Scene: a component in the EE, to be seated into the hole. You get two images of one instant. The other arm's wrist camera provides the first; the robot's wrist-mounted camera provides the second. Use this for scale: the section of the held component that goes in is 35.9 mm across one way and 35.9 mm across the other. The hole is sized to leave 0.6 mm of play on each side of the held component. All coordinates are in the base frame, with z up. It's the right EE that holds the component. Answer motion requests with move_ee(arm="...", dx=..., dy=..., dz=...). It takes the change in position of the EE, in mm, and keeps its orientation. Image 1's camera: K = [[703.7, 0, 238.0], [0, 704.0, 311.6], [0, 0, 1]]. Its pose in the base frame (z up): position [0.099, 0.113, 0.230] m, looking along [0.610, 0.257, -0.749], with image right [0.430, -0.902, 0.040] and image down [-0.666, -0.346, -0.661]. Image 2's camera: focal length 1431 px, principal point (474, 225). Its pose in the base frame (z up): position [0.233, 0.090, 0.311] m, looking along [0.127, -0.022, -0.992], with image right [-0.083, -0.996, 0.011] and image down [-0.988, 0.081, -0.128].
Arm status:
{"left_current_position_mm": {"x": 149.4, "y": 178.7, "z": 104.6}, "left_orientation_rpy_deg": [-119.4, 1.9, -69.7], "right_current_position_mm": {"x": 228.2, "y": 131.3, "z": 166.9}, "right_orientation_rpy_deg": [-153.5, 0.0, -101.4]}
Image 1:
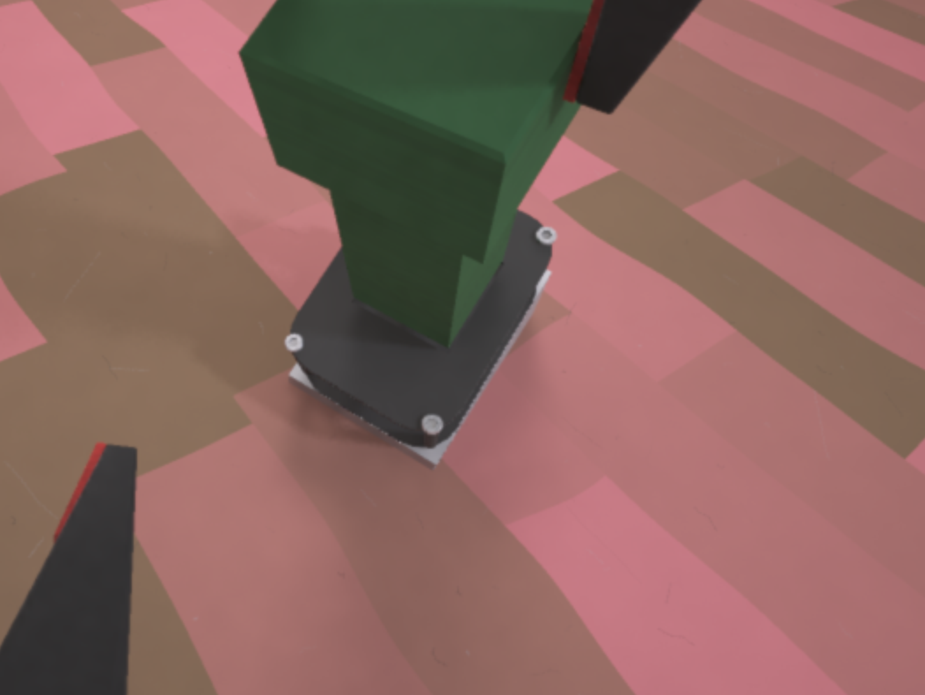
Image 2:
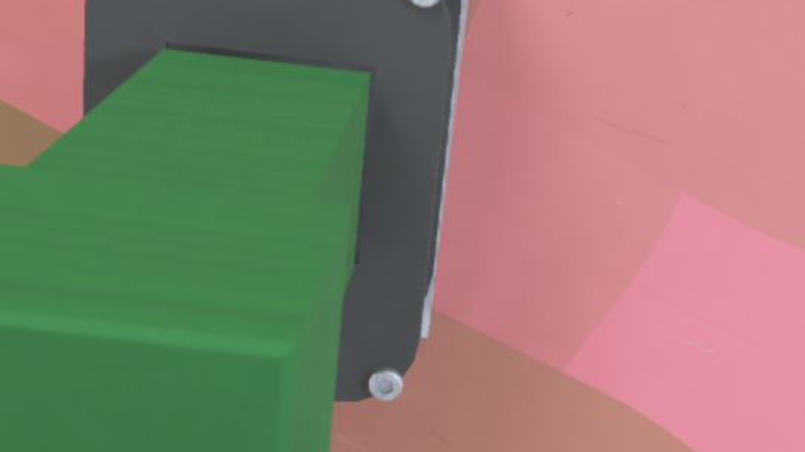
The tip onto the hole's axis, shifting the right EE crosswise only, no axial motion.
move_ee(arm="right", dx=-0.1, dy=-0.1, dz=-0.1)

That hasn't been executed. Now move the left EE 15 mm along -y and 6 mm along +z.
move_ee(arm="left", dx=0.0, dy=-15.0, dz=6.0)
